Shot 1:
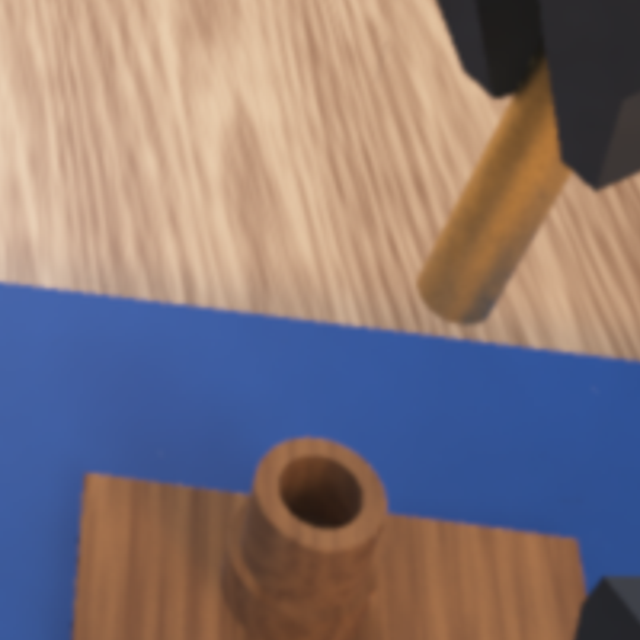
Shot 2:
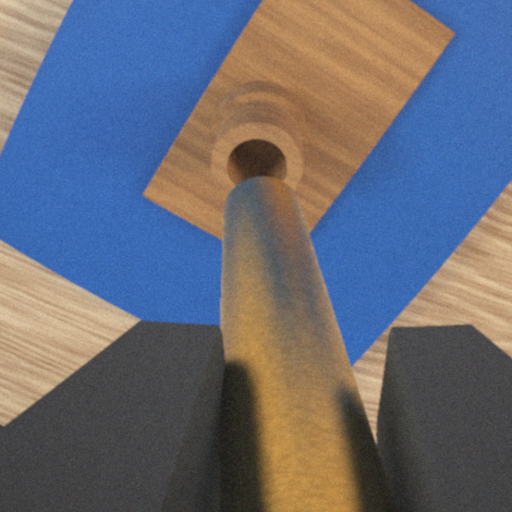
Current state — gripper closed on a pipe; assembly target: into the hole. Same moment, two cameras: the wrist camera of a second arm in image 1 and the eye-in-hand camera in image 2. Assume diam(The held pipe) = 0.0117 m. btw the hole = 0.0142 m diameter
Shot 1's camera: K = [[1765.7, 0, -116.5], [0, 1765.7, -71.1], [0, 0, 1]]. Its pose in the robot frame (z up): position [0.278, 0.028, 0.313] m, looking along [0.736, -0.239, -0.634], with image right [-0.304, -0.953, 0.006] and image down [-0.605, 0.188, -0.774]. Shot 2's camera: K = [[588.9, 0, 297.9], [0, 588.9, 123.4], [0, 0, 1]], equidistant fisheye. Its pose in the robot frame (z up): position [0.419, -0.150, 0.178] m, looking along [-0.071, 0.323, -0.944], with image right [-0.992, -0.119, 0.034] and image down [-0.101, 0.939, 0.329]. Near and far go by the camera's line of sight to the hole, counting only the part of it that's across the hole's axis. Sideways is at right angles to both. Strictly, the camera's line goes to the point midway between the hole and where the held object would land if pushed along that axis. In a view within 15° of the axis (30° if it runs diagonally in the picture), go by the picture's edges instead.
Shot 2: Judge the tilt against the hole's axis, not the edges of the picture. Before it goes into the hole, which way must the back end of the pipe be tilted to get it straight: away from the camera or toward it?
The back end must be tilted 6° away from the camera.
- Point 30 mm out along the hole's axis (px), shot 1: x=351, y=383
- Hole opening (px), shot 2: x=256, y=167
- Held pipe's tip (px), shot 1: x=454, y=294
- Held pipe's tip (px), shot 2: x=262, y=212
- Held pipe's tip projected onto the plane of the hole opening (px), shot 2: x=267, y=113
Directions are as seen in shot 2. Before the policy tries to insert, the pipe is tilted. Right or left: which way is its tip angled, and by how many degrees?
Left, 4 degrees
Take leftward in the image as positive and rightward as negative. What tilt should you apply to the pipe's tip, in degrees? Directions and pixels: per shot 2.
-4°
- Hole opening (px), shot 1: x=320, y=491
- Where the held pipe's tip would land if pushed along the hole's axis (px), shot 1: x=394, y=475
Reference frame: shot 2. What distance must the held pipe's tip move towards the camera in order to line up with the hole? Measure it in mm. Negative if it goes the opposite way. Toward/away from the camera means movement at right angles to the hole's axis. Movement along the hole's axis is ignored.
-13.5
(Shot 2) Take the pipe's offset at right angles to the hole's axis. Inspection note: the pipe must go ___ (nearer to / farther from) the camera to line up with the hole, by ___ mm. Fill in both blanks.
Farther from, 13.5 mm
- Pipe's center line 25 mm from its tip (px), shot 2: x=273, y=295
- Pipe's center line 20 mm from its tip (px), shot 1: x=501, y=209
